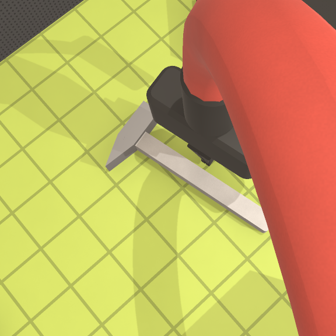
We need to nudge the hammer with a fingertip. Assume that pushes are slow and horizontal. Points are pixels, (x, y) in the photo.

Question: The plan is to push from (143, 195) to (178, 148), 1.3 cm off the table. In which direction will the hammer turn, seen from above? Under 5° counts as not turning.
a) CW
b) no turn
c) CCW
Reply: c
